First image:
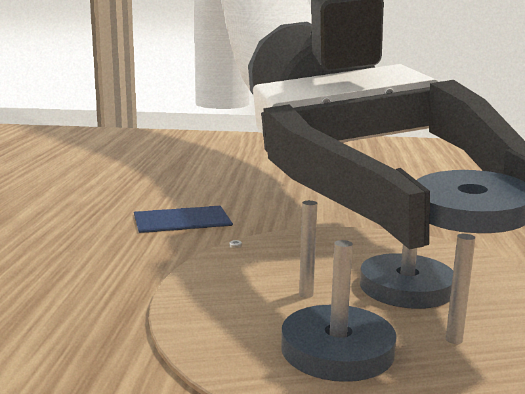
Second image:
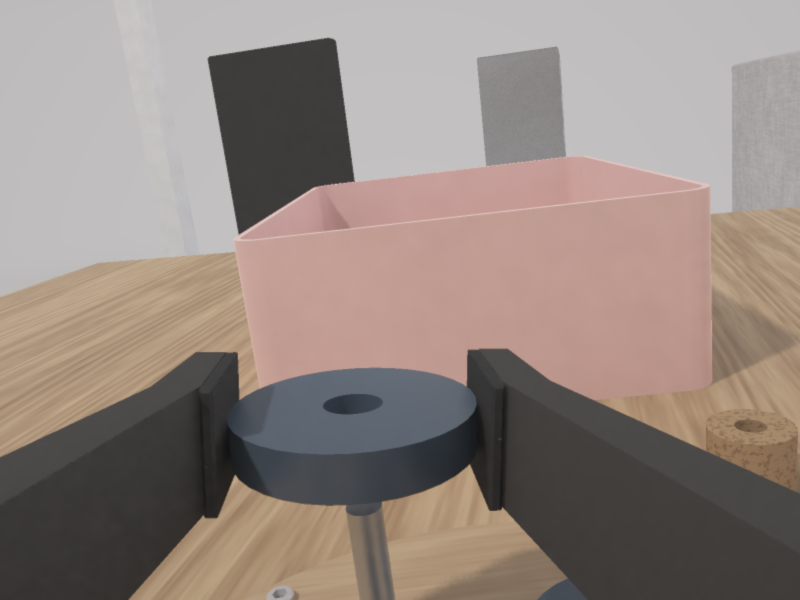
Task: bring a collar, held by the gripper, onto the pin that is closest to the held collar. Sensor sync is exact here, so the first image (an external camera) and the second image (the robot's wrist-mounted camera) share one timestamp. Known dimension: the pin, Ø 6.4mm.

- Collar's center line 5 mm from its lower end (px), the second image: x=354, y=420
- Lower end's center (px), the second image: x=355, y=447
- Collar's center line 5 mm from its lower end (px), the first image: x=471, y=196
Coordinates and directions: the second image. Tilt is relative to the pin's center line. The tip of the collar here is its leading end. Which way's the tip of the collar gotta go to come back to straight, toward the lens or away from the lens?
Away
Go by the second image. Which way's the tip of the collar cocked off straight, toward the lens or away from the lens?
Toward
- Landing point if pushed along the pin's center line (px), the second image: x=363, y=503
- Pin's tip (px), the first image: x=466, y=236
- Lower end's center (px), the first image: x=471, y=209
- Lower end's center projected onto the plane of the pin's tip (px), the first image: x=467, y=237
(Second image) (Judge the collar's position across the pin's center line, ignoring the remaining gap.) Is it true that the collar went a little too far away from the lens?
Yes
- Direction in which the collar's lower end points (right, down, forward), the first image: [0.05, 0.93, 0.36]
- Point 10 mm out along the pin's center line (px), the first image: x=469, y=210
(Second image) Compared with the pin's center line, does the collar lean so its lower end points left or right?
Left
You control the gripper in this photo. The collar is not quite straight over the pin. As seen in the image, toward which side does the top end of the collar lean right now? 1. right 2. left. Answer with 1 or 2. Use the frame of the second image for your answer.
1
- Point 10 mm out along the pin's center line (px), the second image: x=356, y=454
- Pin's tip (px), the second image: x=363, y=506
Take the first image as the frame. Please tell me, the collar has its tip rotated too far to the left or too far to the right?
Too far to the right.
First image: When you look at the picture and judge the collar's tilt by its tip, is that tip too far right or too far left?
The tip is too far right.
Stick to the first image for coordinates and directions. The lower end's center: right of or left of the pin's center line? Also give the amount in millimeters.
Right, 0.5 mm
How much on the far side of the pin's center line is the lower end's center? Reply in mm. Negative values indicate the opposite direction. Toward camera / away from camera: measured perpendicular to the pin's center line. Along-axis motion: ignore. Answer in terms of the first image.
-0.8
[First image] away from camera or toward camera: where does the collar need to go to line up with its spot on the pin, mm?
away from camera, 0.8 mm
